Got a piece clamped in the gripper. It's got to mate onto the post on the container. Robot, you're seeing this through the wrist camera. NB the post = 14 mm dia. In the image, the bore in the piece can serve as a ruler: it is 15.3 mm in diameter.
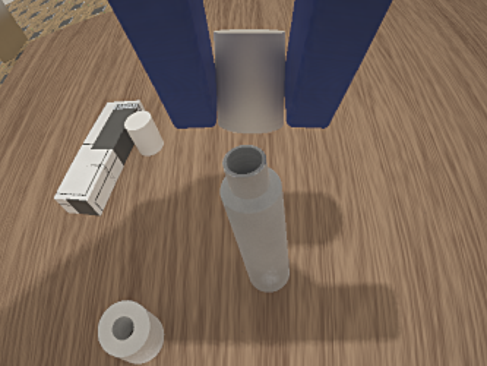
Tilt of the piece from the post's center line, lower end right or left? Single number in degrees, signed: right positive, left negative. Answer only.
-11

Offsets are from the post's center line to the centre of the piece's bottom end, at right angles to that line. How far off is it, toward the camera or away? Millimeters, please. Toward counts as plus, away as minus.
-3.0 mm

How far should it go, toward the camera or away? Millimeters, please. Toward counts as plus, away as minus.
+3.0 mm

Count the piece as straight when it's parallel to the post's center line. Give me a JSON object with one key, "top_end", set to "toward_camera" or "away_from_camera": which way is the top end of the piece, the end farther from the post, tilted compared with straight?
{"top_end": "away_from_camera"}

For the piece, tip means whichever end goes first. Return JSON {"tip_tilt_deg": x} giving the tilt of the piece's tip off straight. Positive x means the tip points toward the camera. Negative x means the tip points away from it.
{"tip_tilt_deg": 24}
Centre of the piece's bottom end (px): (250, 123)
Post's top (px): (244, 160)
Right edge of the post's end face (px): (266, 155)
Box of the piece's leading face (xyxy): [218, 114, 283, 134]
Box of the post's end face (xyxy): [222, 144, 266, 177]
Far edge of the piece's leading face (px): (245, 114)
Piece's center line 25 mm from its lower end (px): (249, 39)
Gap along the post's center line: 12.2 mm
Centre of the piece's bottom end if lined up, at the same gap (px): (237, 133)
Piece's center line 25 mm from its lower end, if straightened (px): (235, 53)
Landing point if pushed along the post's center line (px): (256, 150)
